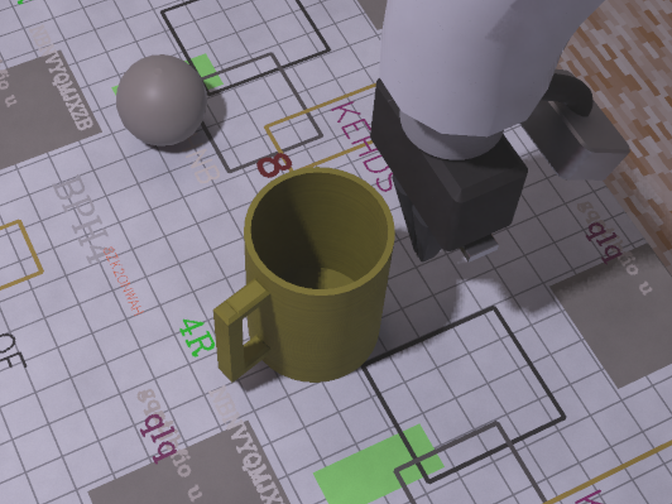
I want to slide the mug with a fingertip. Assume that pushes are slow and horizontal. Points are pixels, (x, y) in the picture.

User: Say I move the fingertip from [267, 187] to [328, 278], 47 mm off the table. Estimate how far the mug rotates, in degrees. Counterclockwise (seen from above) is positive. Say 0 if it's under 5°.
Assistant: -15
